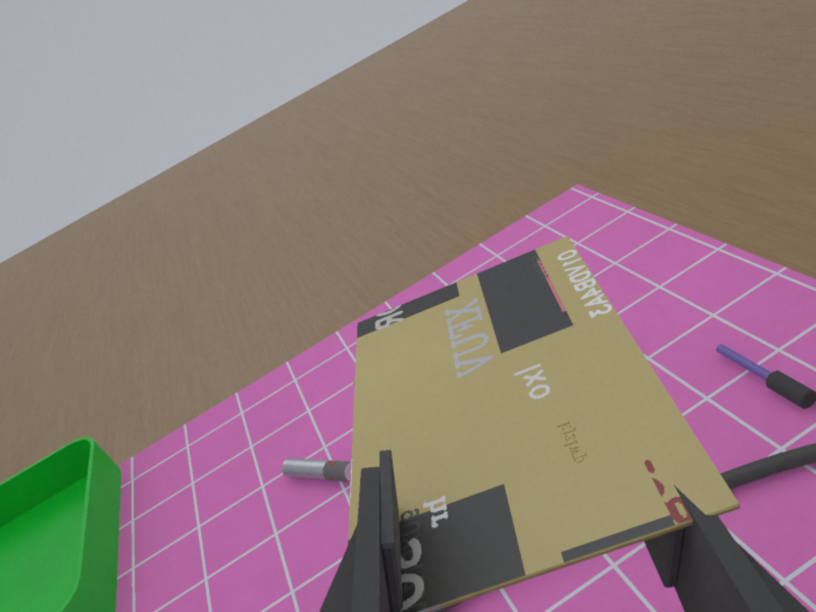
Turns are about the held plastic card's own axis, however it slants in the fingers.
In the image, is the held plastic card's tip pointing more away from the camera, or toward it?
Away

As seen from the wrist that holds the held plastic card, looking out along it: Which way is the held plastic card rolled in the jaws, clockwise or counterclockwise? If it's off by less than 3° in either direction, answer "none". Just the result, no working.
Counterclockwise

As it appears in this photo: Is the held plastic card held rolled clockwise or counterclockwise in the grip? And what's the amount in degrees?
Counterclockwise, 19°

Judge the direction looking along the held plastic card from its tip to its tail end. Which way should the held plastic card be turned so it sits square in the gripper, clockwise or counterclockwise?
Counterclockwise
